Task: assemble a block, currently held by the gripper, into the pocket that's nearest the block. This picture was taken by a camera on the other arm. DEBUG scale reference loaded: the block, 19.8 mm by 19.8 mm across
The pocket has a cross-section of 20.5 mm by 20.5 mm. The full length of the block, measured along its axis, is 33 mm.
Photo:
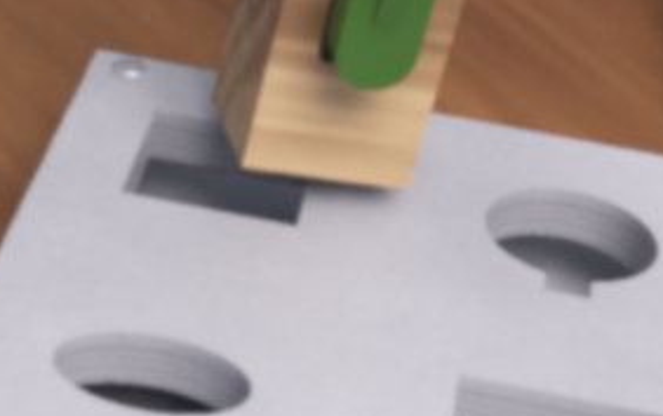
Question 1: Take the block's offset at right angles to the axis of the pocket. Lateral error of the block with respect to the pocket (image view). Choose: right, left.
Right
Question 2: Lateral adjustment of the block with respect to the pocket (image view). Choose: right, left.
Left
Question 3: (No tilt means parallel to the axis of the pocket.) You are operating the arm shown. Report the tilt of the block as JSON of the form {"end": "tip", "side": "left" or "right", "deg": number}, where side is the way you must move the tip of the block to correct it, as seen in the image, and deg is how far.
{"end": "tip", "side": "right", "deg": 5}
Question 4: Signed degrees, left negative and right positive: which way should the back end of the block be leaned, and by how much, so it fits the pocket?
-5°
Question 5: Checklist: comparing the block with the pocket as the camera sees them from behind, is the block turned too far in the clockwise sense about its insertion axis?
No
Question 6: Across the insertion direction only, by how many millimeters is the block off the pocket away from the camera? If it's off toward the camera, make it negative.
+2.8 mm
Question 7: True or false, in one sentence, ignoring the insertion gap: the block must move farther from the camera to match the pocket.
False, it must not move farther from the camera.
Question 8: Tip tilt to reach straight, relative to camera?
8° away from the camera.
